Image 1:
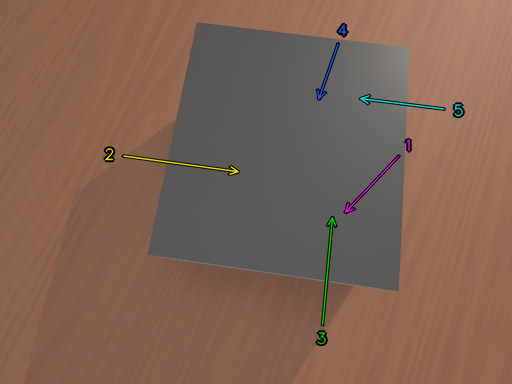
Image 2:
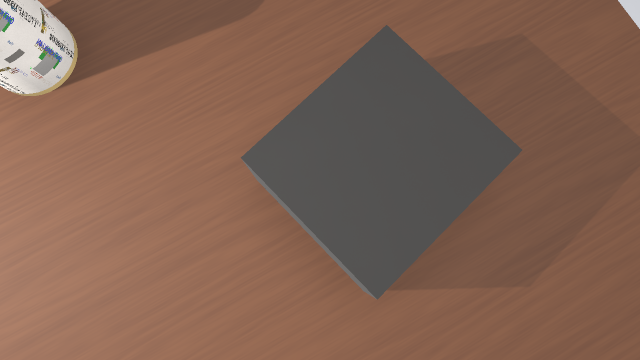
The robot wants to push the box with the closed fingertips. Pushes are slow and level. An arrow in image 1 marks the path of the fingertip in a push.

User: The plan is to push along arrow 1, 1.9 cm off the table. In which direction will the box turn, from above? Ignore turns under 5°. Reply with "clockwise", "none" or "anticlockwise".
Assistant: clockwise
